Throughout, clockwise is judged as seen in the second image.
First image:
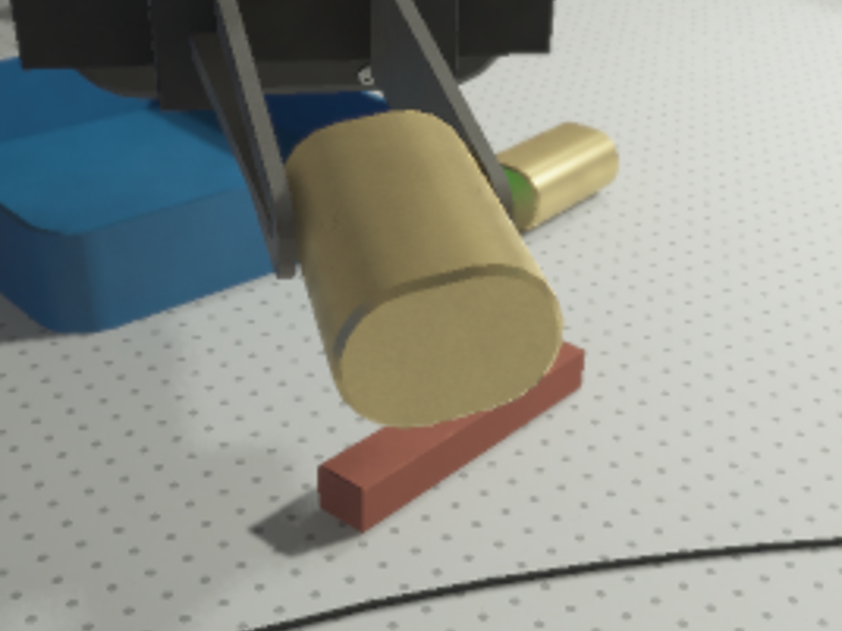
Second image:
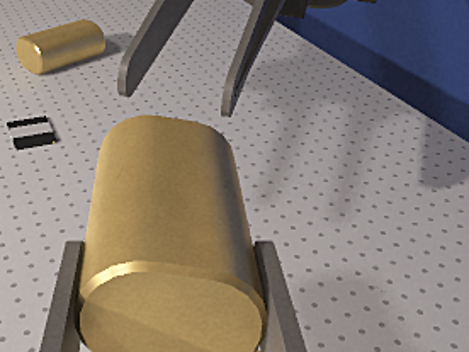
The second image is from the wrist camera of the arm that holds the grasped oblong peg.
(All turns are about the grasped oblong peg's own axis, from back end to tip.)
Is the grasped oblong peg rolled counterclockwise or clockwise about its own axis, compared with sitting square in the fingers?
clockwise
